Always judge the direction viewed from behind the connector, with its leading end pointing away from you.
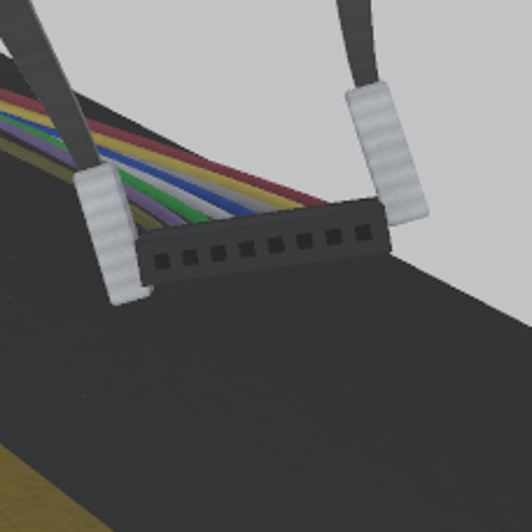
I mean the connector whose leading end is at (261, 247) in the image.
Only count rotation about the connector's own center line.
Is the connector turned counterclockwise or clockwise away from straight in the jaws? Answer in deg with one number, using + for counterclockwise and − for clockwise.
7.9
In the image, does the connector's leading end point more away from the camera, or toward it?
Toward
